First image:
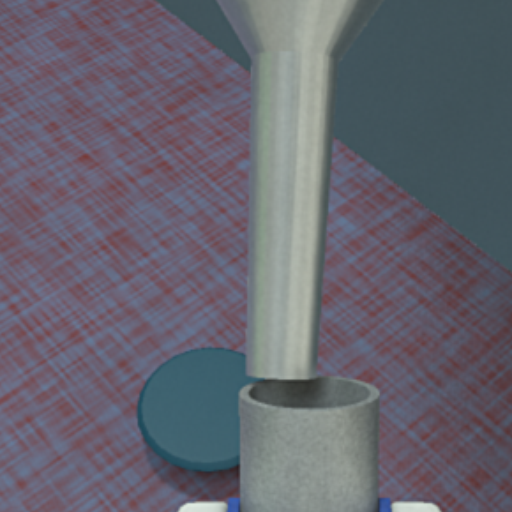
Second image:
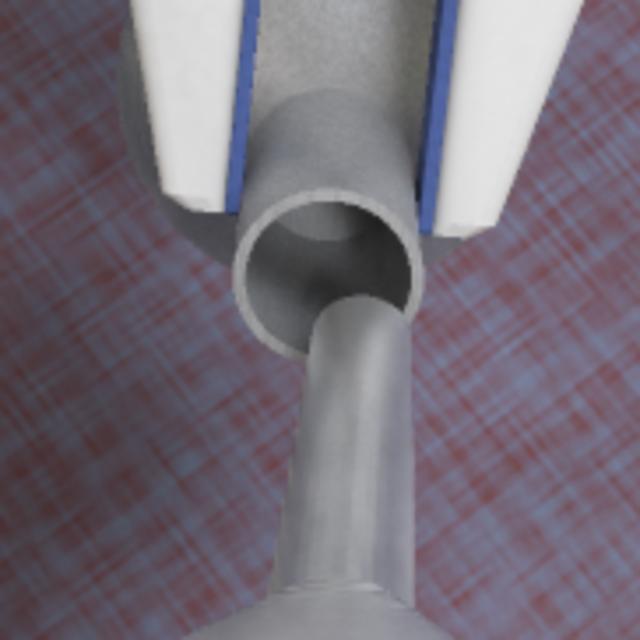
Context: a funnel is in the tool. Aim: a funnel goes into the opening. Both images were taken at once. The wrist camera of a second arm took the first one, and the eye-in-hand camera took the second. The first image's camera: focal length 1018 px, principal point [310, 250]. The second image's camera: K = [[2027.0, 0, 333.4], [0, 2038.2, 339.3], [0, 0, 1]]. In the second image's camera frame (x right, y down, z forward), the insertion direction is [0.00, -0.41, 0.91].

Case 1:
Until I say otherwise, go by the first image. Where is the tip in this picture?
[281, 375]
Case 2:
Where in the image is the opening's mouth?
[309, 392]
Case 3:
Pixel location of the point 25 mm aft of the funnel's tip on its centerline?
[288, 208]
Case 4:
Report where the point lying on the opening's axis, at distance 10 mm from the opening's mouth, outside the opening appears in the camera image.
[309, 323]
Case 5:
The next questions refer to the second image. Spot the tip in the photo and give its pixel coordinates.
[361, 338]
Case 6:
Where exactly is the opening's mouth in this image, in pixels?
[328, 279]
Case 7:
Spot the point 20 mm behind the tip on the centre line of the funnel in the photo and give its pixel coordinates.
[352, 449]
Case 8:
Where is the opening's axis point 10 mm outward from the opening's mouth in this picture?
[328, 318]
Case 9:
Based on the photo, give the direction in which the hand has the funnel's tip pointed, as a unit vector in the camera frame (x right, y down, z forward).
[0.06, -0.54, 0.84]
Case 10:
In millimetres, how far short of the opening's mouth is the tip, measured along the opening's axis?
1.0 mm
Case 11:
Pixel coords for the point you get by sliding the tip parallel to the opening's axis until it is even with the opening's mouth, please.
[361, 334]
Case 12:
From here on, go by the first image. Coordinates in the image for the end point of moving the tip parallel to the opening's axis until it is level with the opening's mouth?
[281, 382]
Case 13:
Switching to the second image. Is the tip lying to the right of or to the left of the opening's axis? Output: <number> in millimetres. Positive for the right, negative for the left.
3.4
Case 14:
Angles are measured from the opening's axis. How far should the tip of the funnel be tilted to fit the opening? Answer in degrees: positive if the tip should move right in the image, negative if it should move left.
-4°
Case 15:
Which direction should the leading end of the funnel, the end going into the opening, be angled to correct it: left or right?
left
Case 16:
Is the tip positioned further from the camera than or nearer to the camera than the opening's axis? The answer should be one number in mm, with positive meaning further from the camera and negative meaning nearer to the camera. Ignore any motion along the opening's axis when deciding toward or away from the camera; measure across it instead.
6.4
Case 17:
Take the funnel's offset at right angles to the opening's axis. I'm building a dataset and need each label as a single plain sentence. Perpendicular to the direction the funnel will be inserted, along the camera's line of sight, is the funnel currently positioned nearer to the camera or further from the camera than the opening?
It is positioned further from the camera.
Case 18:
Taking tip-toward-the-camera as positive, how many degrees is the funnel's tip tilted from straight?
8 degrees
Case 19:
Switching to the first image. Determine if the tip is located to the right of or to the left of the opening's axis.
left
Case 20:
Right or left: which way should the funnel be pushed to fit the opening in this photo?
It should be pushed to the right.
